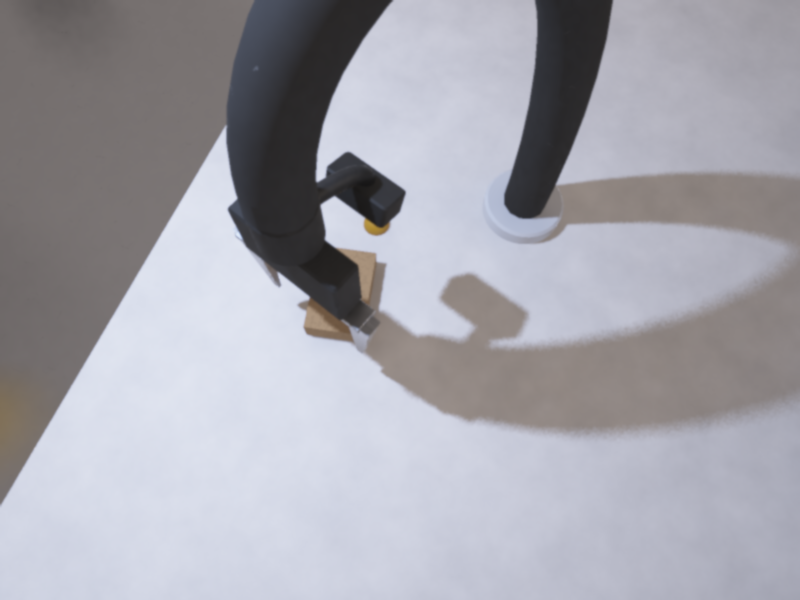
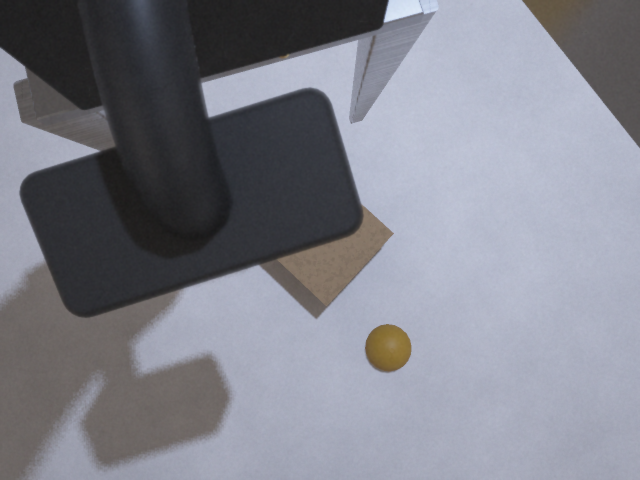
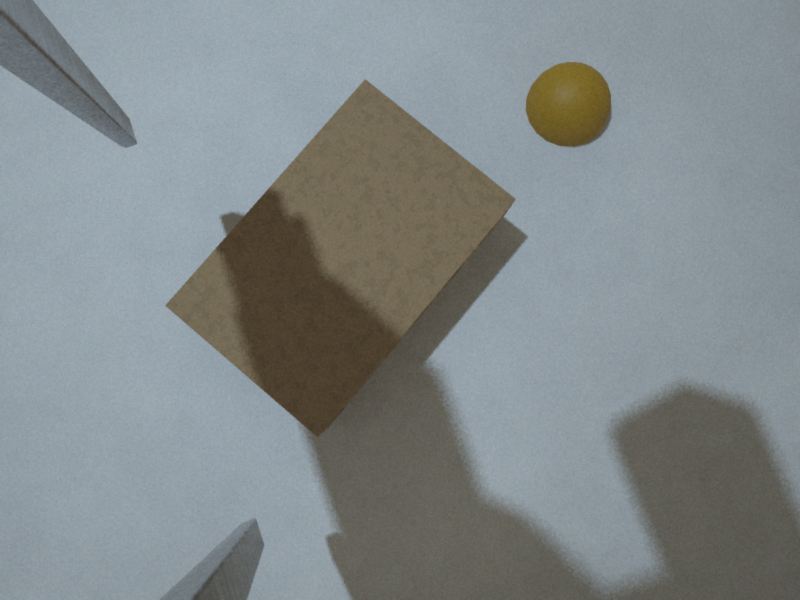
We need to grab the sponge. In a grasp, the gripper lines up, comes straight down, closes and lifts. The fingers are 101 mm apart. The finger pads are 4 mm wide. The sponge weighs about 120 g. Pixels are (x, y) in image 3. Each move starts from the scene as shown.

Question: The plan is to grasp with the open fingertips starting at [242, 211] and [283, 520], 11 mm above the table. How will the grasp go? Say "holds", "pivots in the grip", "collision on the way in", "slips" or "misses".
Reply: slips

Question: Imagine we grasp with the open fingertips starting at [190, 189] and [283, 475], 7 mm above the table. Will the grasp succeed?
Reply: No

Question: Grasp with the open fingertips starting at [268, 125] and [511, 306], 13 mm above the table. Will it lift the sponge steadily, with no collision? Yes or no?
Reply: Yes
